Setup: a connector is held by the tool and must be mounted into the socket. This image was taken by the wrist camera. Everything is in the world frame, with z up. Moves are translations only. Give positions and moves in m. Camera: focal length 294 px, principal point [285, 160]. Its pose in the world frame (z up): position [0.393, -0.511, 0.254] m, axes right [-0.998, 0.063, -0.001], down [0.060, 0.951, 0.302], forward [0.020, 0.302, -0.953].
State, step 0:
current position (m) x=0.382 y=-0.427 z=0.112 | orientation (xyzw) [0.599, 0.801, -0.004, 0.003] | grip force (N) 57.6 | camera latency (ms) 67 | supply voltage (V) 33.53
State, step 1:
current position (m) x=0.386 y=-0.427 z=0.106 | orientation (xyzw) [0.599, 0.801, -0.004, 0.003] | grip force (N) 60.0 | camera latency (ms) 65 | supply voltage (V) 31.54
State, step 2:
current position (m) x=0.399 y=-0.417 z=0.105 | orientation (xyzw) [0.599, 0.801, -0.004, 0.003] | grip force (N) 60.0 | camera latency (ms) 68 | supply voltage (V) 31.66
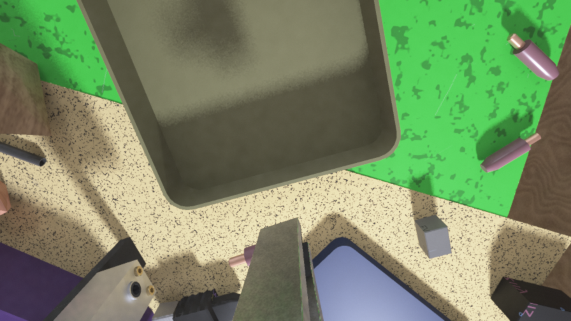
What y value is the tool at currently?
-0.417
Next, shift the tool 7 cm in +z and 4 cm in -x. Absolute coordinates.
x=0.359 y=-0.417 z=0.175
